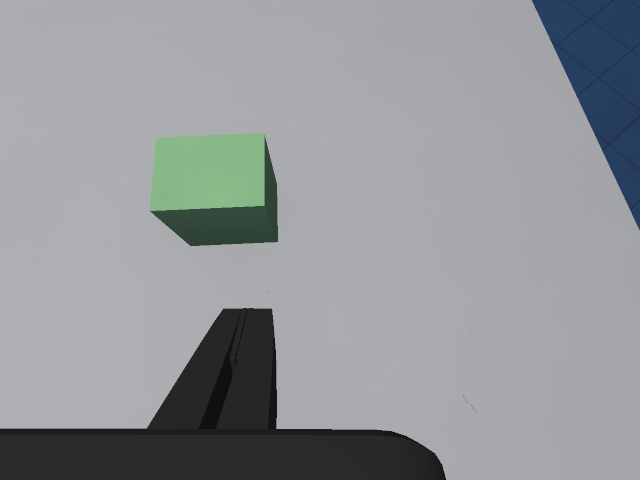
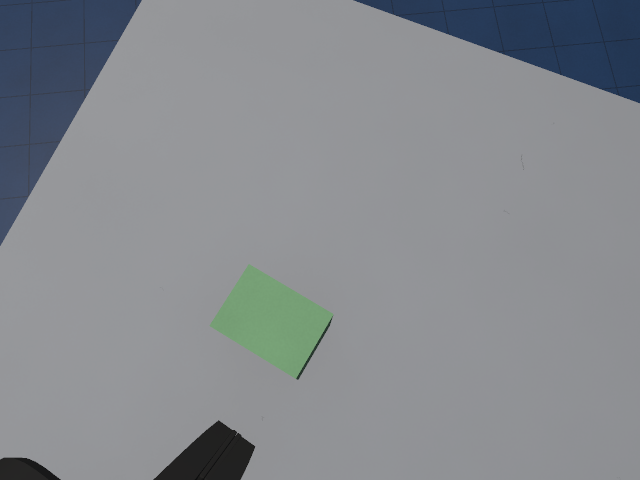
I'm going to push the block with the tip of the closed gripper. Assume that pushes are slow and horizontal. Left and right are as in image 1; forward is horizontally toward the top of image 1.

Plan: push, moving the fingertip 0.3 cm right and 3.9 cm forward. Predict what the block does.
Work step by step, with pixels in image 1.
The push goes from [249, 320] to [263, 211].
In image 1, it goes mostly up.
The center of mass is at [223, 195]. Projected to the push's height, it's at [229, 205].
The push's line passes right of the center of mass.
Pushing up, right of the center of mass, turns it counterclockwise.
Answer: It slides, and turns counterclockwise by about 25° (seen from above).

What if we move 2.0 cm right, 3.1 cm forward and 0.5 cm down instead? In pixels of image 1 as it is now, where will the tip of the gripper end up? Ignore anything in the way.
[310, 236]

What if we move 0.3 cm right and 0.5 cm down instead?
[259, 322]

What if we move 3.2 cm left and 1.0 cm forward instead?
[156, 292]

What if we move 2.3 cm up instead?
[235, 313]
